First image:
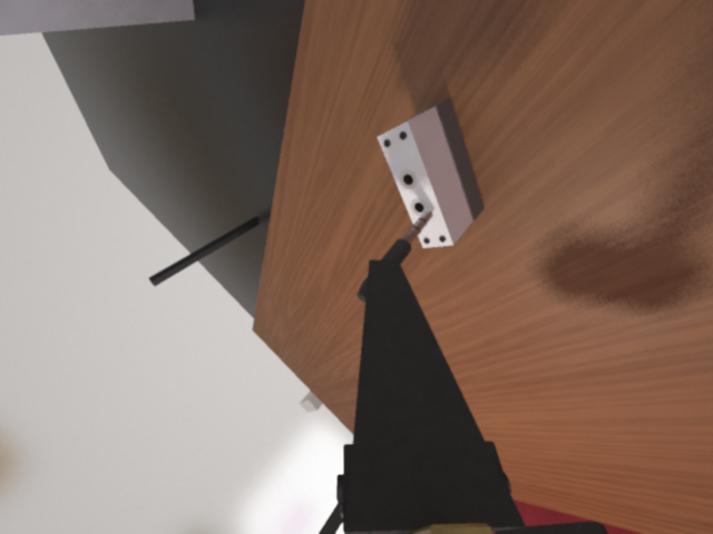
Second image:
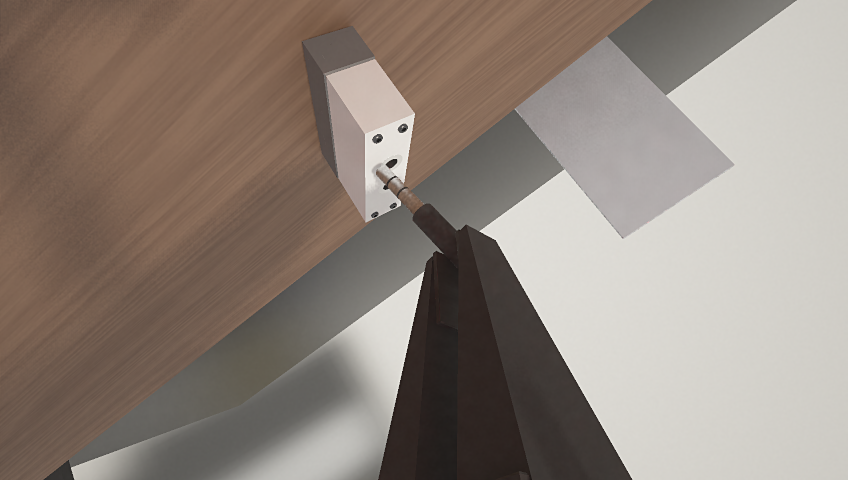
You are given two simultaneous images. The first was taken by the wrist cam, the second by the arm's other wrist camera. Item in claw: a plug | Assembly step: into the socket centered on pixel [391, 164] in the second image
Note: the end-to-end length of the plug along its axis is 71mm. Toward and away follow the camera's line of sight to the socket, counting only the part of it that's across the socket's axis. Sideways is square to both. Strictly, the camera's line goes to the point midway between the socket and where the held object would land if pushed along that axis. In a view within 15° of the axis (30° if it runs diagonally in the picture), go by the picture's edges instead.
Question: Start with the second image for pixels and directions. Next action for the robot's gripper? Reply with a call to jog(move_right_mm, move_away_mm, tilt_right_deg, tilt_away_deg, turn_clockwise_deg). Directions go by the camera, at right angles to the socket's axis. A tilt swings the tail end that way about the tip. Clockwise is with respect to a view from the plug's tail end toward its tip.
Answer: jog(5.5, 6.3, -9, 7, 0)
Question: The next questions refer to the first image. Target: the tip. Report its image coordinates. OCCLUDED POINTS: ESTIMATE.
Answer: (429, 213)
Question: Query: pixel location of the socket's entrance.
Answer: (419, 207)
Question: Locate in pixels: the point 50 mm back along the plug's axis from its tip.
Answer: (384, 269)
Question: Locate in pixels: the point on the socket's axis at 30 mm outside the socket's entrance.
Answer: (393, 230)
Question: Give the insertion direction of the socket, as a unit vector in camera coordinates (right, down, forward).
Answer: [0.61, -0.56, 0.56]
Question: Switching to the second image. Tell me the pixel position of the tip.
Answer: (380, 169)
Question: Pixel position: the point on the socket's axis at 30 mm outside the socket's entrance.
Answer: (425, 214)
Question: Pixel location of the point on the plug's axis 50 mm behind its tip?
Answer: (453, 245)
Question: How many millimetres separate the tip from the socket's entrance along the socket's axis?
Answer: 2.7 mm
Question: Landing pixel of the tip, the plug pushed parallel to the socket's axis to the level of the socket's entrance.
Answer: (377, 165)
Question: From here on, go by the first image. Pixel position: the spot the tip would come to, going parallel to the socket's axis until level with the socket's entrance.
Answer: (431, 211)
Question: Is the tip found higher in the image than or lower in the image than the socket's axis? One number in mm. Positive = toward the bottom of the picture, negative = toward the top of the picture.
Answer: 6.8
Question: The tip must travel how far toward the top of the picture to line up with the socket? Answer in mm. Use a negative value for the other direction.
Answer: 6.8
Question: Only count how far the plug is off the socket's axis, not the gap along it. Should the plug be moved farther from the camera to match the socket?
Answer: Yes
